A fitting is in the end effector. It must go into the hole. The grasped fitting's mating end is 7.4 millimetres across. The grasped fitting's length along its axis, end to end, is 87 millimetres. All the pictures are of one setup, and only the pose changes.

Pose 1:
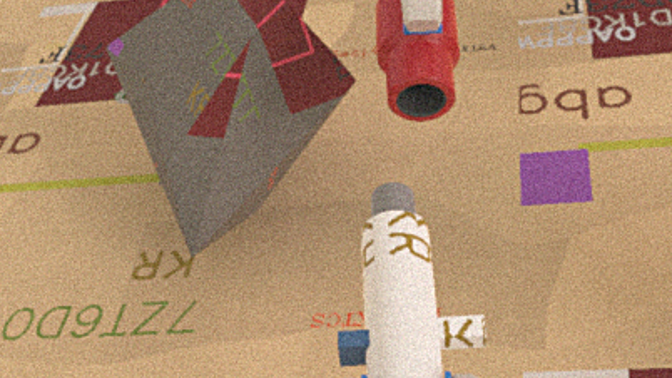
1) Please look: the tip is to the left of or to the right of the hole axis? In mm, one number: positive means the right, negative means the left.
-6
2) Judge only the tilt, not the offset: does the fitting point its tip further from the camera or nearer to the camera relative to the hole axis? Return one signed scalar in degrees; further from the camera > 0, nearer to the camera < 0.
+3
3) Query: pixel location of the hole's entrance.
(421, 100)
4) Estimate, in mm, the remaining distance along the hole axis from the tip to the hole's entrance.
14 mm

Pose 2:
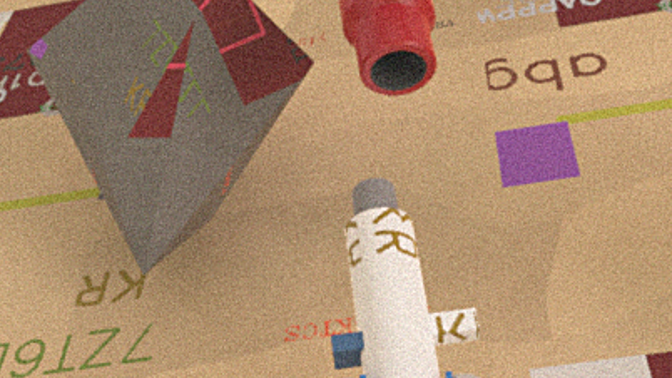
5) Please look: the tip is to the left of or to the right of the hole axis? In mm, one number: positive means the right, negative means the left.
-7
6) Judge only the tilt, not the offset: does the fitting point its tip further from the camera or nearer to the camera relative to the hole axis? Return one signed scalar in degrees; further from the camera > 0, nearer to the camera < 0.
0
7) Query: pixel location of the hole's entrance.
(398, 70)
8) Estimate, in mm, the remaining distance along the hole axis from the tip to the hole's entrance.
2 mm

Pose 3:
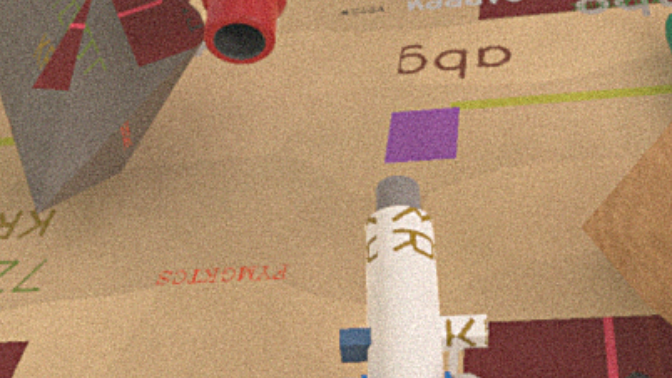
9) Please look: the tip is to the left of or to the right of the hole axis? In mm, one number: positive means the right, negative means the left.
+27
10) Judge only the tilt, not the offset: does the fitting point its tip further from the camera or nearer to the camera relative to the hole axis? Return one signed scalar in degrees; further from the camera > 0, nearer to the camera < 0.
0
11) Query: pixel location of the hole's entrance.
(239, 41)
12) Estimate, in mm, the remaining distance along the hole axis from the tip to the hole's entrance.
17 mm

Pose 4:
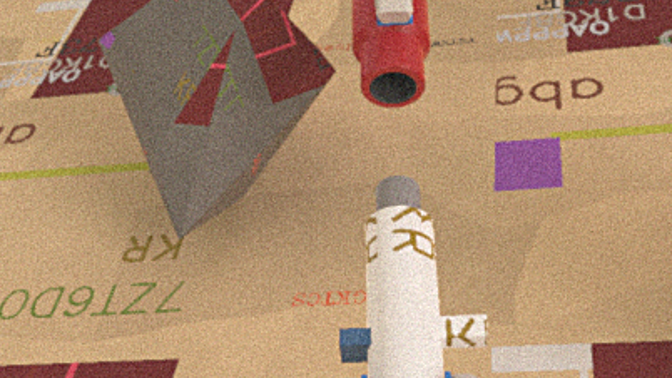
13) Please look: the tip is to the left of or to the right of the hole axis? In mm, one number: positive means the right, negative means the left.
0
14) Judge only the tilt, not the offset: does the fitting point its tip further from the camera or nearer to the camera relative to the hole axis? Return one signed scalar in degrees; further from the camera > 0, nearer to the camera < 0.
0
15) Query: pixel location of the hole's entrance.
(393, 88)
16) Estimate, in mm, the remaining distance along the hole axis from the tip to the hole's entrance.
23 mm

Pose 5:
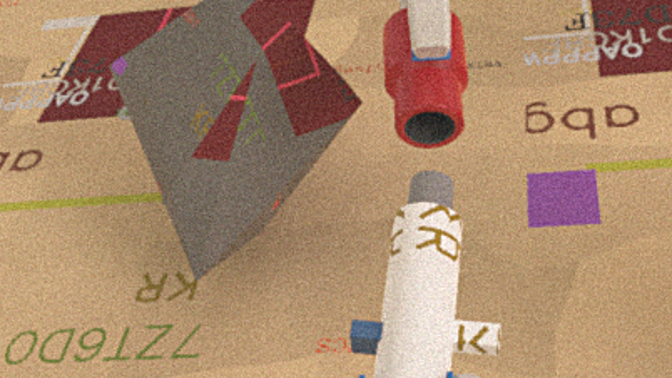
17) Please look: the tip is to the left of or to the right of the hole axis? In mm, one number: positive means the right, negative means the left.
0
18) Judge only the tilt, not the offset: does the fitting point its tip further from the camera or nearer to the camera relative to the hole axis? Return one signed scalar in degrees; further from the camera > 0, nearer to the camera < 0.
-2
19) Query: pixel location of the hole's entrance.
(429, 127)
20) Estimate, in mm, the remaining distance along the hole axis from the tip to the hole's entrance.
9 mm

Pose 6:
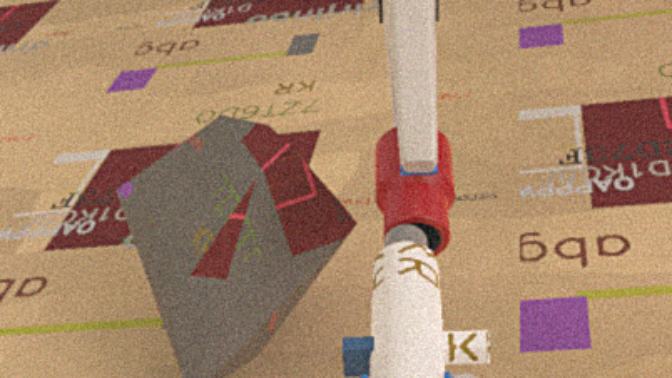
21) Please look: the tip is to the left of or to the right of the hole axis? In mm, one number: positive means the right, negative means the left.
-2
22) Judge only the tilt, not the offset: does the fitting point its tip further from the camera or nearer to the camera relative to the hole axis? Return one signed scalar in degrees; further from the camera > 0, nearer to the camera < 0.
+11
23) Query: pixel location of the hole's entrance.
(417, 239)
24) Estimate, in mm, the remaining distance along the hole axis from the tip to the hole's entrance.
3 mm

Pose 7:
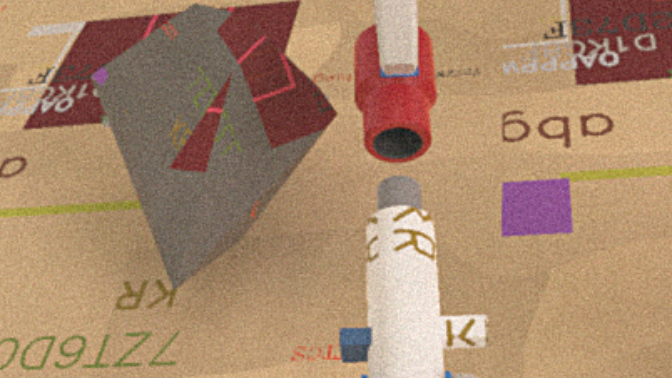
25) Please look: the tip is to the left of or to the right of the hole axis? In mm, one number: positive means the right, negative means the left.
0
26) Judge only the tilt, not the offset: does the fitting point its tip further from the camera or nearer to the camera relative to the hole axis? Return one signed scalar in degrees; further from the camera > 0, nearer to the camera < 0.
0
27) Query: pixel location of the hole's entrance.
(397, 143)
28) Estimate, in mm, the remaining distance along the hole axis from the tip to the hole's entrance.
9 mm

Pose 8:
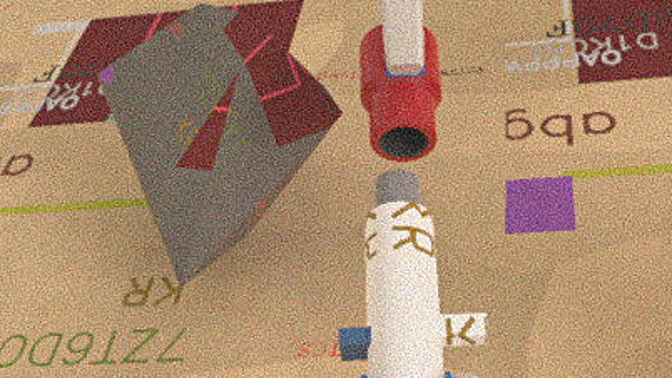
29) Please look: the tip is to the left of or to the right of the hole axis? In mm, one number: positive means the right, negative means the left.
-1
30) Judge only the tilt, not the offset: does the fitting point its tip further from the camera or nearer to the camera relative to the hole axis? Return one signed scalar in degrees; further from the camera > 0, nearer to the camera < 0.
-2
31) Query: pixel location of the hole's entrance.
(403, 142)
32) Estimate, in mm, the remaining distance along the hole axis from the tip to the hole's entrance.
11 mm
